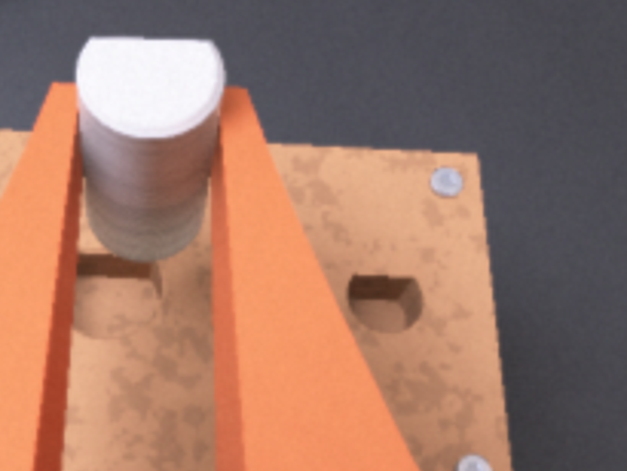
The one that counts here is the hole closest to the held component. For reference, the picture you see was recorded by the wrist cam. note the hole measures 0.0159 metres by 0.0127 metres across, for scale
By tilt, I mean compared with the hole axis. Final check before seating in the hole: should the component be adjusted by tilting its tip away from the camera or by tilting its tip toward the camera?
It should be adjusted by tilting its tip 2° away from the camera.
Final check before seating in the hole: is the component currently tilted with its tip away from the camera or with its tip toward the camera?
It is tilted with its tip 2° toward the camera.
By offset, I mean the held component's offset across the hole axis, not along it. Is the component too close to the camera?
No.
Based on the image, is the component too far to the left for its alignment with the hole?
No
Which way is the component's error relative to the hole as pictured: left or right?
Right
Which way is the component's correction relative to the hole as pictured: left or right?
Left
